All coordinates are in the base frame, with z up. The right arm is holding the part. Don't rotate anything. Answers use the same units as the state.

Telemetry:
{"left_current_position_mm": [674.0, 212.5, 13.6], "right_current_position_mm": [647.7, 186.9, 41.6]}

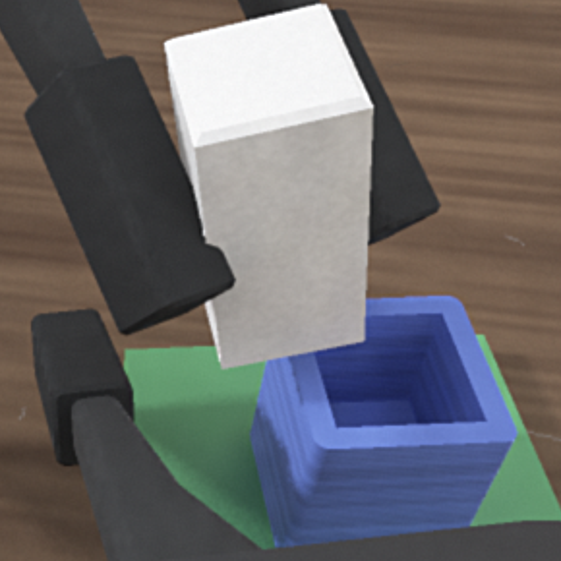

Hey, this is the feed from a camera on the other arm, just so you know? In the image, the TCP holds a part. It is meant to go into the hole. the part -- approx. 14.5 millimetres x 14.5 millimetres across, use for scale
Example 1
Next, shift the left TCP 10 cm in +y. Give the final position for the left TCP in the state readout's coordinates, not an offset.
[674.0, 312.5, 13.6]

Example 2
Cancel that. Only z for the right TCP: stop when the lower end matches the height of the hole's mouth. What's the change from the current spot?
[0.0, 0.0, -4.8]
